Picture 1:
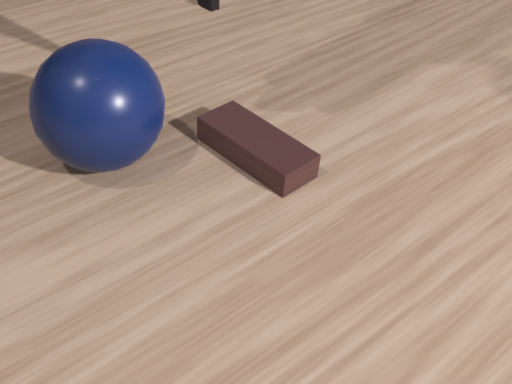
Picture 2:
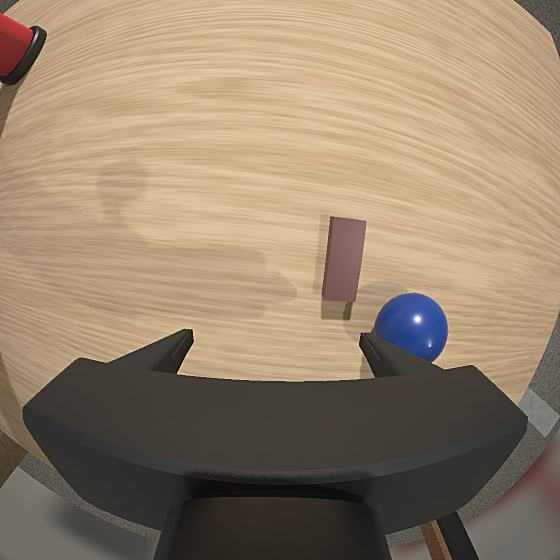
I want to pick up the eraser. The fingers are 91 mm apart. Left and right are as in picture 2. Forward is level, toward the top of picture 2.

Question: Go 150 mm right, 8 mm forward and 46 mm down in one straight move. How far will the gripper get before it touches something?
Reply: About 43 mm
